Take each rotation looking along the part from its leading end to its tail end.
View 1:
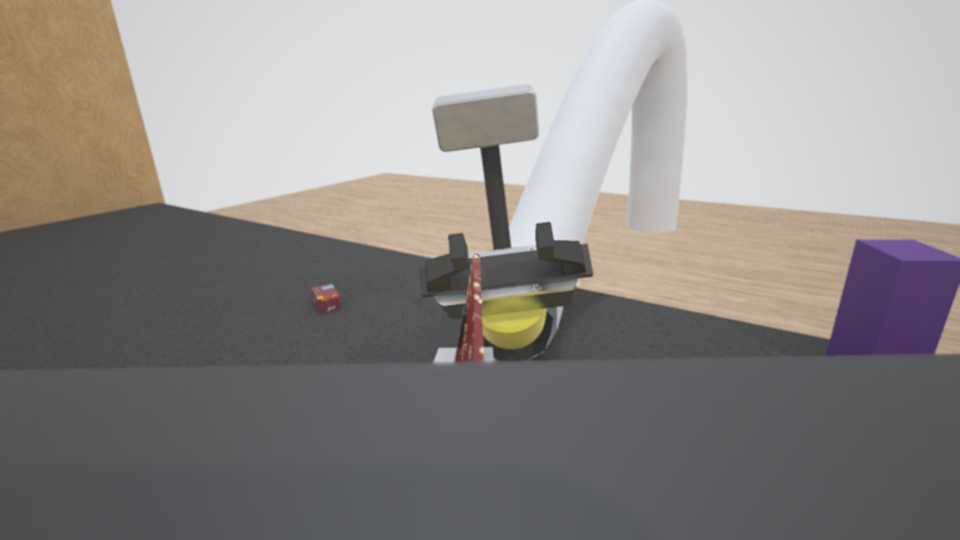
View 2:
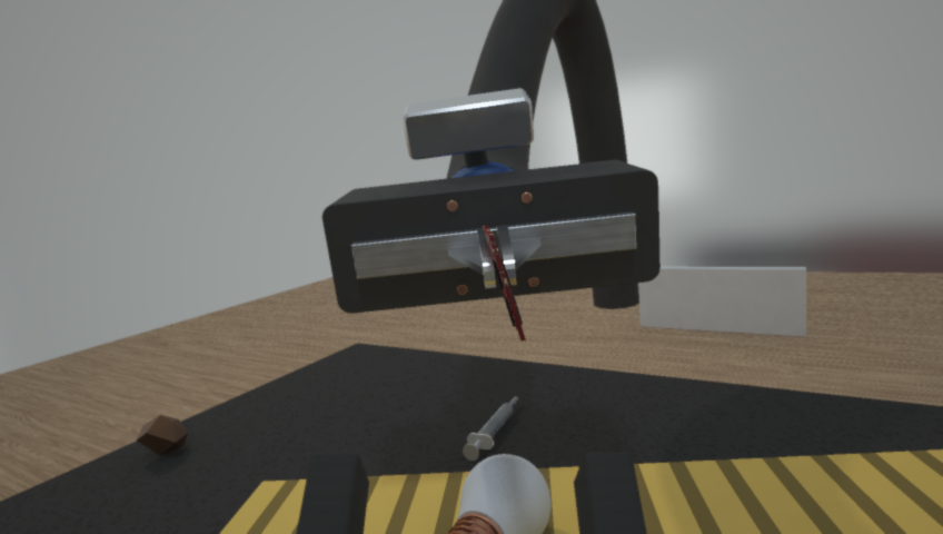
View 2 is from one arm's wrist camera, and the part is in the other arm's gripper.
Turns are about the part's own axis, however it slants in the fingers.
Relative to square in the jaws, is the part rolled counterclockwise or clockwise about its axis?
counterclockwise
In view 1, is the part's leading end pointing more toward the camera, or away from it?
away
